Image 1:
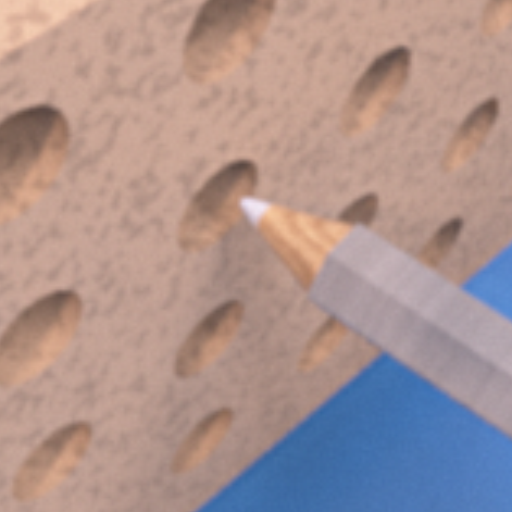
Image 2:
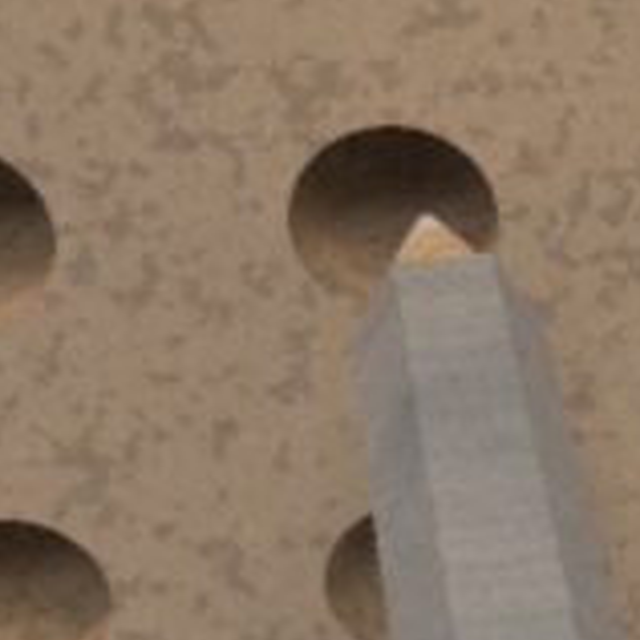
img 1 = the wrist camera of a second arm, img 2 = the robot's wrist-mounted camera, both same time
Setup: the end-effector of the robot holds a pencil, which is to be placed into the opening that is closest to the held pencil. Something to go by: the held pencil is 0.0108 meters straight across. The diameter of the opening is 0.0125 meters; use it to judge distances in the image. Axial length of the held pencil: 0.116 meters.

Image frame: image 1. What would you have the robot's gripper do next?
Swing the pencil's tail end 4.4 degrees toward the bottom of the picture and 3.0 degrees nearer to the camera, pivoting on its leading end. Shift the pencil 2 mm toward the bottom of the picture. Then push it straight in.
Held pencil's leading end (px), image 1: (243, 202)
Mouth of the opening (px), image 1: (218, 206)
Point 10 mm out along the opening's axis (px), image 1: (283, 259)
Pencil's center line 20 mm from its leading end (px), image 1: (390, 300)
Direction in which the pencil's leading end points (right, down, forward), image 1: [-0.74, -0.55, 0.38]
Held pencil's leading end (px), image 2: (426, 223)
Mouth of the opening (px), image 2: (393, 221)
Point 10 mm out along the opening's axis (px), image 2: (390, 302)
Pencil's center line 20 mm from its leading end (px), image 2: (459, 394)
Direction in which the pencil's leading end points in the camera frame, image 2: [-0.17, -0.60, 0.78]
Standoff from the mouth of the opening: 2 mm
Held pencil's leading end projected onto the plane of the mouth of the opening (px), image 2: (426, 209)
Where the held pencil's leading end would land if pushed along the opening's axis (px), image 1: (231, 193)
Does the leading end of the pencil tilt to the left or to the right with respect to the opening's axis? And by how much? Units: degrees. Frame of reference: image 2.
5.3 degrees left
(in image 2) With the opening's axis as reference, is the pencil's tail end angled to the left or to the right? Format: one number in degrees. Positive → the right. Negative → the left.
5.3
